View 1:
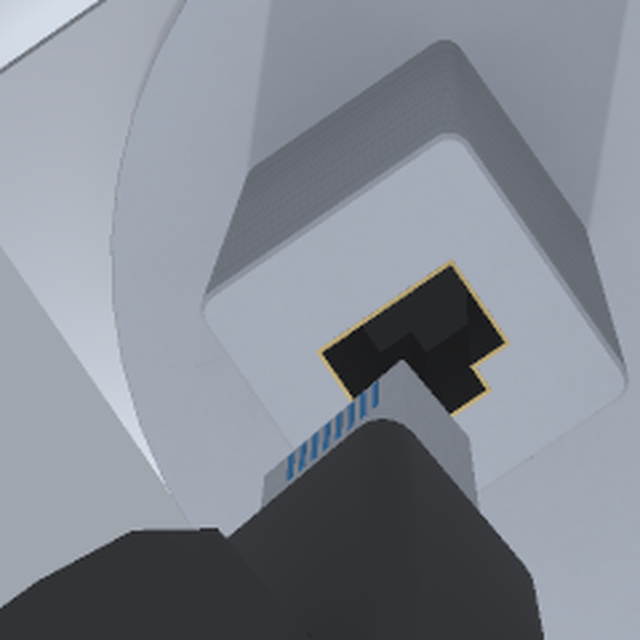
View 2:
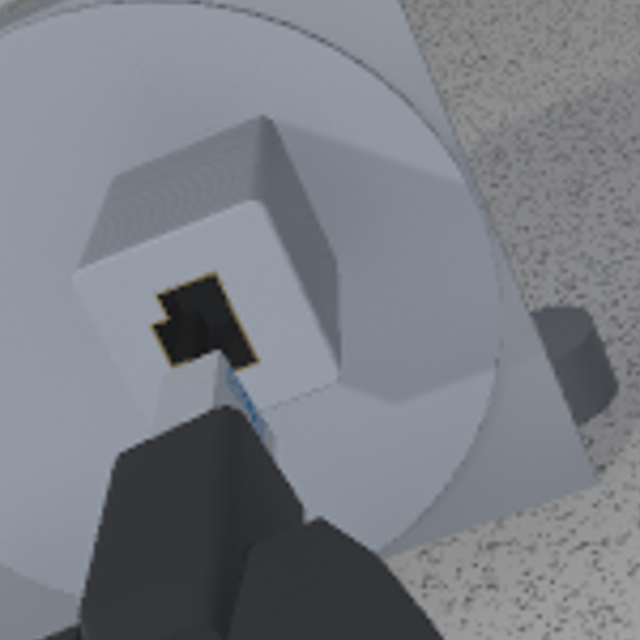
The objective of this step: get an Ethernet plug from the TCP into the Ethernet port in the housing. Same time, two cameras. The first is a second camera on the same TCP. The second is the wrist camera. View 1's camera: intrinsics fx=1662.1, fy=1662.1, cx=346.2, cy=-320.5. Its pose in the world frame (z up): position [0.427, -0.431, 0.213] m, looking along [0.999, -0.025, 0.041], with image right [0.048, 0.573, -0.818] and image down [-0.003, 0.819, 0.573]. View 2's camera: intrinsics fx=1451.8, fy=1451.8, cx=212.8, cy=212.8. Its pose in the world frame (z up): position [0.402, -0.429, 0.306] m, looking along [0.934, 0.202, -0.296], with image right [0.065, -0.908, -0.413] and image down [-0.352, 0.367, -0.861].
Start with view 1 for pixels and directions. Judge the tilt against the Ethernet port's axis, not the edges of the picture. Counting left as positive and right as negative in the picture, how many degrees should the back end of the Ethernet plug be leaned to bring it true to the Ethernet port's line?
2.0°
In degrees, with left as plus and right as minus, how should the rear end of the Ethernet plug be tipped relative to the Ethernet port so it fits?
+2.0°
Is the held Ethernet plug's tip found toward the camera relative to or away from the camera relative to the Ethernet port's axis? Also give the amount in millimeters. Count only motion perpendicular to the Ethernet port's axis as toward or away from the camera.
toward, 2.2 mm
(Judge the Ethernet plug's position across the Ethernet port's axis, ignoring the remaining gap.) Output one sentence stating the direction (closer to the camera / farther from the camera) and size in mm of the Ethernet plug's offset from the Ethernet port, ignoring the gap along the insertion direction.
The Ethernet plug is 2.2 mm closer to the camera.
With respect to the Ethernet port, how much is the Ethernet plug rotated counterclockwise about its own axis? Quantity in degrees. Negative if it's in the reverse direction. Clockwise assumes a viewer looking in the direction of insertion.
+5.4
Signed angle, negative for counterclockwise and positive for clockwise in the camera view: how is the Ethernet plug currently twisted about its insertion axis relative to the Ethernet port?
-5.4°
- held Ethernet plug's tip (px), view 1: (367, 454)
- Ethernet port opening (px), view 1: (413, 347)
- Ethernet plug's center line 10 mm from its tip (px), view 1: (366, 534)
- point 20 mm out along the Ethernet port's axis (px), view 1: (410, 470)
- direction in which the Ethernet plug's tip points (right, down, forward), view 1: [0.01, 0.00, 1.00]
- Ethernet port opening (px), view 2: (207, 329)
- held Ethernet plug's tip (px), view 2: (219, 405)
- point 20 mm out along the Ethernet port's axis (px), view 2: (194, 410)
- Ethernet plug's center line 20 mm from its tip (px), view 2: (206, 518)
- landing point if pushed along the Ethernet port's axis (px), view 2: (231, 311)
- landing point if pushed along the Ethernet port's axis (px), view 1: (377, 316)
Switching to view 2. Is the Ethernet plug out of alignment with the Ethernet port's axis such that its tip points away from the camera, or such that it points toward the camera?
toward
